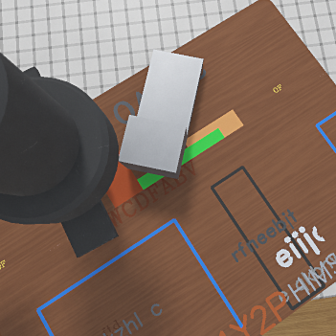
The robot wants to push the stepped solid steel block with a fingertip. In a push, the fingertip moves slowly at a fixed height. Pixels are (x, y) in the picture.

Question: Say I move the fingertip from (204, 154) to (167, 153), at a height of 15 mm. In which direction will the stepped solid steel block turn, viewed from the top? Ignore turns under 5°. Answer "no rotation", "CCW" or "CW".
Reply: CW

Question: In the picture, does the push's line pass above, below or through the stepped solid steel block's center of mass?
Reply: Below it

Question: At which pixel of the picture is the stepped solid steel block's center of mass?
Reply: (161, 125)
